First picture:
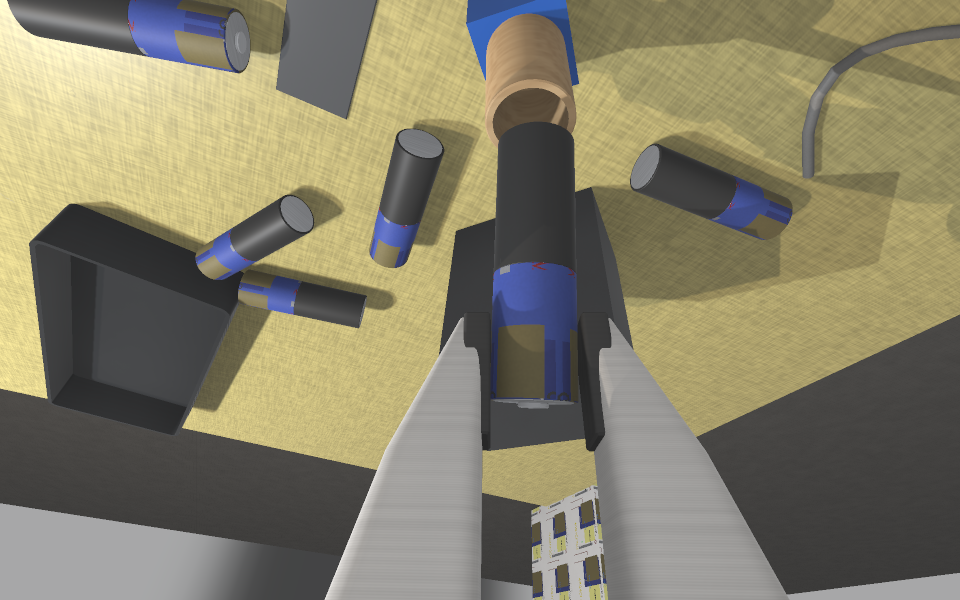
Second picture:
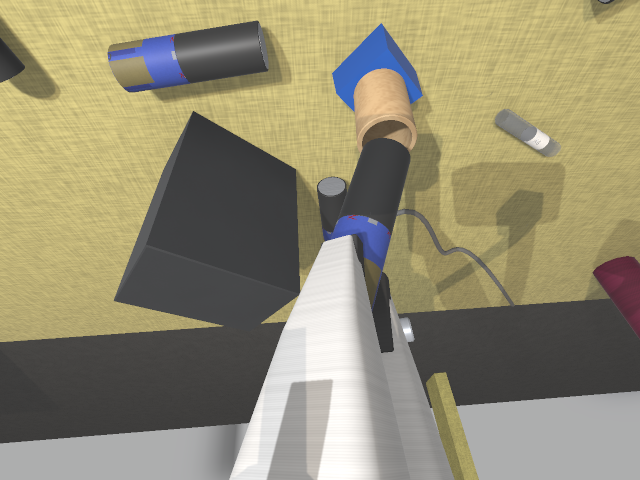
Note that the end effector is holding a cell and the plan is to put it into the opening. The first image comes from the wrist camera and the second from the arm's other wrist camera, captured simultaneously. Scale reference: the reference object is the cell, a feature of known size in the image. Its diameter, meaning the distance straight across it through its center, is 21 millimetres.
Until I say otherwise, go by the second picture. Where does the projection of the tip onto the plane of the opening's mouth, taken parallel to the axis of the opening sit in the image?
x=384, y=145
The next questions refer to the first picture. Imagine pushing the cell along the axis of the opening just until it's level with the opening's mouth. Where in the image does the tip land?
x=534, y=127
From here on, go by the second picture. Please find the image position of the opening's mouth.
x=386, y=141
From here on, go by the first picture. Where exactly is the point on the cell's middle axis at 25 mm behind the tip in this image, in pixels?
x=535, y=227
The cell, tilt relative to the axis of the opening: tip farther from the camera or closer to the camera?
closer
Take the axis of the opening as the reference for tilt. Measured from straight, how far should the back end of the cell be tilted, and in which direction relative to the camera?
18°, toward the camera
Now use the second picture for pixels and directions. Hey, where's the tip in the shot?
x=385, y=156
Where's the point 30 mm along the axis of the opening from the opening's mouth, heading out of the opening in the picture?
x=394, y=192
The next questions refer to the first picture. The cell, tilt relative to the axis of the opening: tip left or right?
right
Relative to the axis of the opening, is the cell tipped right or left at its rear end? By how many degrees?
4° left
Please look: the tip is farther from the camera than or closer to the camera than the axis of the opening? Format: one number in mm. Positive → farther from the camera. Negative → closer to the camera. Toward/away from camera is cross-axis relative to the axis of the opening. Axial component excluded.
1.8
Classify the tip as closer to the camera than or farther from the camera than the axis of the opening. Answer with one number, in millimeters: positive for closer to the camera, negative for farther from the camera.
-1.8
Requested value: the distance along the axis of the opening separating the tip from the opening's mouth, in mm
7.3
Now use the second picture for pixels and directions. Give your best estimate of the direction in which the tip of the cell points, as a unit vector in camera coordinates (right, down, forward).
[0.31, -0.85, 0.43]
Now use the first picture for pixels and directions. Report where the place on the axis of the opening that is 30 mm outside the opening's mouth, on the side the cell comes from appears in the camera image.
x=535, y=197
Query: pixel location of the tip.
x=535, y=144
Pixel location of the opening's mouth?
x=530, y=123
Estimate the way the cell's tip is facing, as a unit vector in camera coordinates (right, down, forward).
[0.04, -0.96, 0.27]
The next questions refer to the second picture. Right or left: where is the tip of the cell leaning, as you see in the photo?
right
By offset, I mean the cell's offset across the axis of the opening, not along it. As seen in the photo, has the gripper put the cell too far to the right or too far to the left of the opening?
It has put it too far to the left.
